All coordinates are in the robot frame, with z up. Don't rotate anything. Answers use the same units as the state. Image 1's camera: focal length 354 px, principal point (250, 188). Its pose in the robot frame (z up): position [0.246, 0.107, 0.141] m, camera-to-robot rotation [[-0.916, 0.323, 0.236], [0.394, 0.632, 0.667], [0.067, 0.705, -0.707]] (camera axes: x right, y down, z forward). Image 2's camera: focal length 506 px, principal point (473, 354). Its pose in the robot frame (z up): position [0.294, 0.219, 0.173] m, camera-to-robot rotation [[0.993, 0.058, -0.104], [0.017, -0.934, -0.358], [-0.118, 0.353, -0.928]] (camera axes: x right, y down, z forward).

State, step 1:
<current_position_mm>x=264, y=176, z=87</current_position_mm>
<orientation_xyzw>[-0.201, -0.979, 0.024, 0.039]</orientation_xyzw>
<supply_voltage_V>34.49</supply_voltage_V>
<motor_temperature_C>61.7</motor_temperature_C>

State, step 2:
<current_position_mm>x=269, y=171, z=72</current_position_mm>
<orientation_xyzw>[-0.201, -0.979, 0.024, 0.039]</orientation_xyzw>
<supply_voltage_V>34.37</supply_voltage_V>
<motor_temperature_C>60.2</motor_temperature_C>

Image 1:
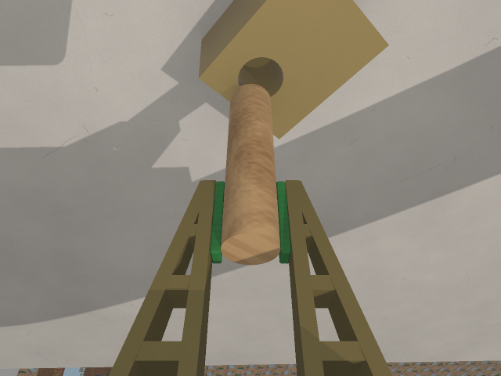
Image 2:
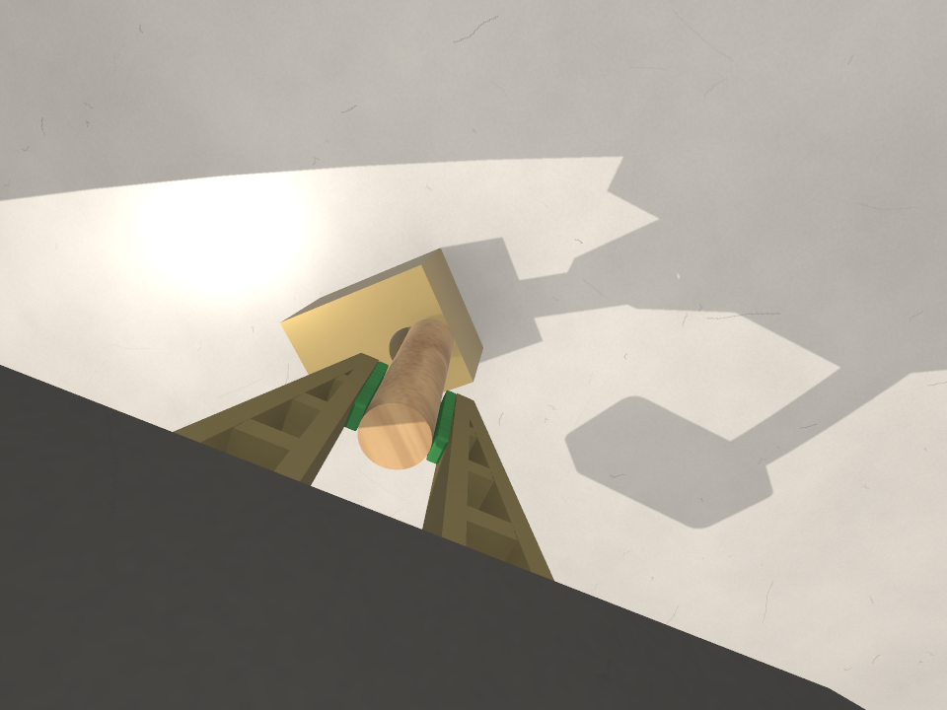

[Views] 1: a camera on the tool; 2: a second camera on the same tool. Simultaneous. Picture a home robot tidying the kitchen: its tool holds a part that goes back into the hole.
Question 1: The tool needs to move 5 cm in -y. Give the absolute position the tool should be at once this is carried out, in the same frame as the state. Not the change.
x=269, y=121, z=72

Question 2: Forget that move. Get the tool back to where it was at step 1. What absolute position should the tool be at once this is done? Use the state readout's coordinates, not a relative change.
x=264, y=176, z=87
